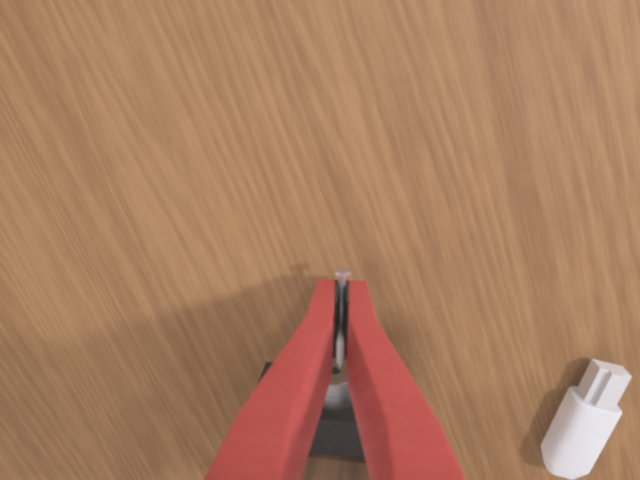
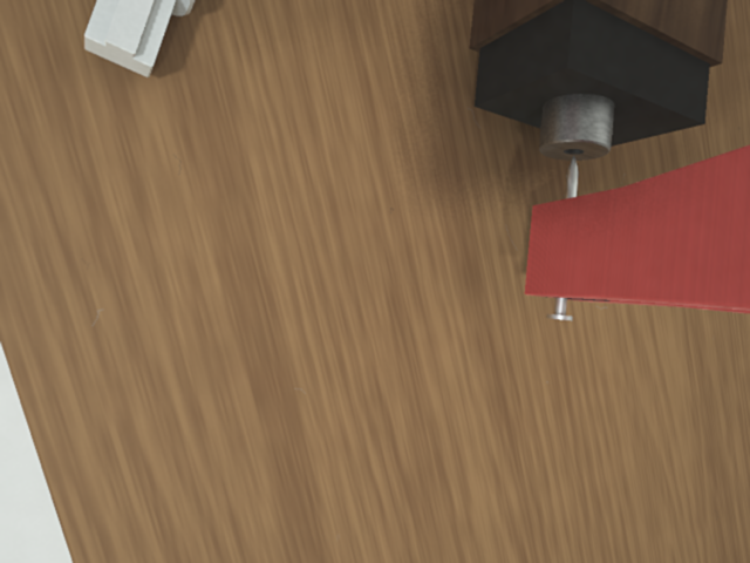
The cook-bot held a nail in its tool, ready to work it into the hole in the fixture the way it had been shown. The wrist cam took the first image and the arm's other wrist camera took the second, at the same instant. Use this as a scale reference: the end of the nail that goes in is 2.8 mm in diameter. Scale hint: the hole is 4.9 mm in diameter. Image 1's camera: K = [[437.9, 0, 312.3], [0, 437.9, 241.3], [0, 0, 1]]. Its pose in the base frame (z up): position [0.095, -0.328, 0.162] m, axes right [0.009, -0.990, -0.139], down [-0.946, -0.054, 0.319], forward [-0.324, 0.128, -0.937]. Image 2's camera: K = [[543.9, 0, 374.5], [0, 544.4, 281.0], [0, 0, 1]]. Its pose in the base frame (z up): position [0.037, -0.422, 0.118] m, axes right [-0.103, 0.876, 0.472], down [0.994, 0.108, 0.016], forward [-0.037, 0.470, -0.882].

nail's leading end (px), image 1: (339,369)
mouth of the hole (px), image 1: (334,370)
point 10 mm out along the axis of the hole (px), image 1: (334,347)
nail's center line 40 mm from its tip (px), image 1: (342,271)
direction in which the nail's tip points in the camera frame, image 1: [-0.01, 0.95, 0.32]
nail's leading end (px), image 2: (574,156)
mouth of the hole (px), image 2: (573,151)
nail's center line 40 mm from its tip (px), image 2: (559,317)
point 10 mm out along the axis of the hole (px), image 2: (570,190)
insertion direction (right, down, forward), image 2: [0.10, -0.99, 0.04]
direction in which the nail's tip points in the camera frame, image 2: [0.10, -0.99, 0.04]
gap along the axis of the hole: 2.0 mm
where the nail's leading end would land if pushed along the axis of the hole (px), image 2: (574,148)
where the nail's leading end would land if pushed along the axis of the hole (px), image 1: (338,374)
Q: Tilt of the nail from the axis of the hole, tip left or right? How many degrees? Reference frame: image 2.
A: 0.0°
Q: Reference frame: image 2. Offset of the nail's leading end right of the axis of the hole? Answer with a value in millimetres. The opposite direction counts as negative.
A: 0.1
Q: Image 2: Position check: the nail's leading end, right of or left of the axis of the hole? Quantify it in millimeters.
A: right, 0.1 mm
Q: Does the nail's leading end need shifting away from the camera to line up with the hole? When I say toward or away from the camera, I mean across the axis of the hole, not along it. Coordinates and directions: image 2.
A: yes
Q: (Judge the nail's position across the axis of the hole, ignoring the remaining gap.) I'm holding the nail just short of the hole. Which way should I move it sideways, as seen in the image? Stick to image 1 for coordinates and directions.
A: Left.
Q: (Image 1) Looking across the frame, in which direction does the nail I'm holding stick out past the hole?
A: To the right.
